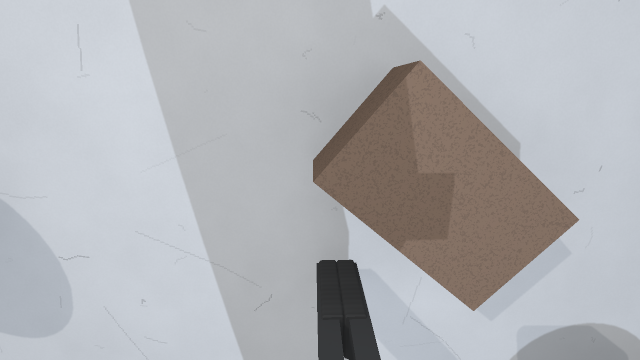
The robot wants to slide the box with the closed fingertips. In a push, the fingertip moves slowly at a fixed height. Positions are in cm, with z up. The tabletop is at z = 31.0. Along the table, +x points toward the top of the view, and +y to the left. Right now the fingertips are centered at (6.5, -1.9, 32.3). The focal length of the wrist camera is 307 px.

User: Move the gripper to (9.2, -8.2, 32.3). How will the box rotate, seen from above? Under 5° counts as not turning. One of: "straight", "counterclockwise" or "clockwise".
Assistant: counterclockwise

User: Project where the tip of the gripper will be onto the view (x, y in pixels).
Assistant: (479, 223)

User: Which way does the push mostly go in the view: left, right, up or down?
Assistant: right

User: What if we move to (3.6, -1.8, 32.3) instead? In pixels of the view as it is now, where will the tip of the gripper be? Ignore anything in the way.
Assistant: (331, 328)

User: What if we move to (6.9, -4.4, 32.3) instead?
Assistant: (390, 268)
